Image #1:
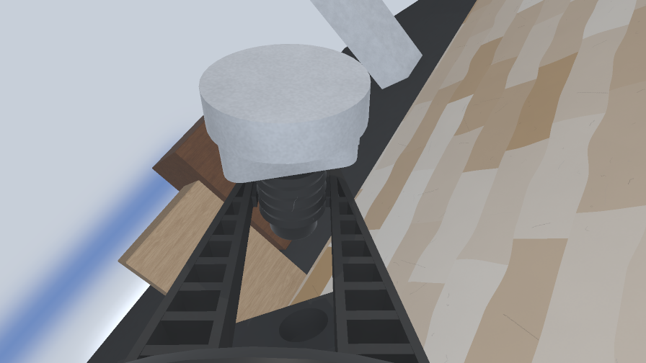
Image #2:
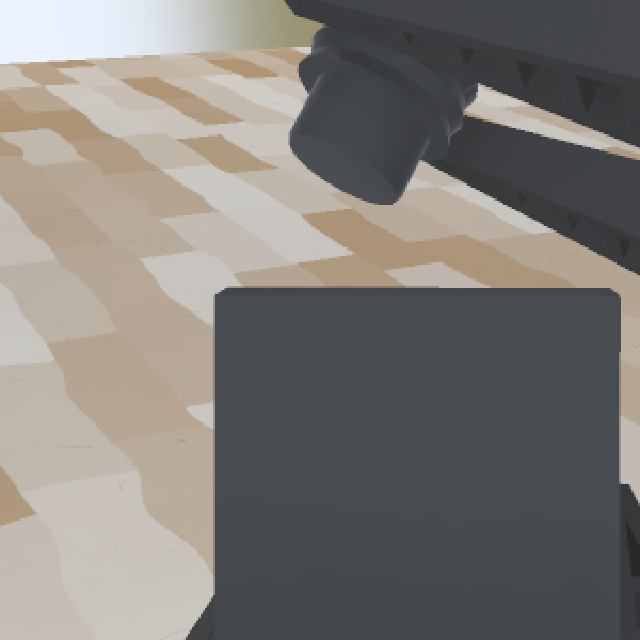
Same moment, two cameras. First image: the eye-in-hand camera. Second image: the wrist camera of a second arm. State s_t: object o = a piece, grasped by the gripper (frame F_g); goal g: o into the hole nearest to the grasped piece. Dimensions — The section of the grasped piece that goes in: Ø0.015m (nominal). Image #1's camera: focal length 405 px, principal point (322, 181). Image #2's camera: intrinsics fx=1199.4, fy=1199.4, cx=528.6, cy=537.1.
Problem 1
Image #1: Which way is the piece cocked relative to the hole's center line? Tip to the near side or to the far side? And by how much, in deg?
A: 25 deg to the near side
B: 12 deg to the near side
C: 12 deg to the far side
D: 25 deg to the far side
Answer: D
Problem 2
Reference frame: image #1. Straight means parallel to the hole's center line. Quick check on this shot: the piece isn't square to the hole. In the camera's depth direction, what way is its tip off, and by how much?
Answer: Away from the camera, 25°
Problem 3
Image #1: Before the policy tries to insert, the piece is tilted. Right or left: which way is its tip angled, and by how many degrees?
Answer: Left, 8 degrees
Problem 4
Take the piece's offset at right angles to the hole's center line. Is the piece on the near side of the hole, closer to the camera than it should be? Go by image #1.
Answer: No
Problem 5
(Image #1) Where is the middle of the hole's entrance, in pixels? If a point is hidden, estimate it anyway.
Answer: (303, 324)
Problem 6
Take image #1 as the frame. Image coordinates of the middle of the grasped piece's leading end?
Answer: (293, 223)
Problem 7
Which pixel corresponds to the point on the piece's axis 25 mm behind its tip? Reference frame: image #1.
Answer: (290, 161)
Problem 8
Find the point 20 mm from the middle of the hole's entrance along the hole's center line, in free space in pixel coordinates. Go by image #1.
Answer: (286, 267)
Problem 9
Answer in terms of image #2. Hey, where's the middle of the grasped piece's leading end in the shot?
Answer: (343, 171)
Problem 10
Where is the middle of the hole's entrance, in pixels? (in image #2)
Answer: (457, 387)
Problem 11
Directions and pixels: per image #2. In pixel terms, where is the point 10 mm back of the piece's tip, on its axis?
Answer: (379, 100)
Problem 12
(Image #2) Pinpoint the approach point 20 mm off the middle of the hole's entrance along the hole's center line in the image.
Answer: (457, 215)
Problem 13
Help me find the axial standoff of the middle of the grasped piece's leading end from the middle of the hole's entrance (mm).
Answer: 27 mm
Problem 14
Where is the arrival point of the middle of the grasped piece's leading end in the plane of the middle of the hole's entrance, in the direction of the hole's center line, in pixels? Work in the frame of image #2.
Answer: (343, 393)
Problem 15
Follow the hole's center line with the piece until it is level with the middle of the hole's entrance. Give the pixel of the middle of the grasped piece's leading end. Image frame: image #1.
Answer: (313, 293)
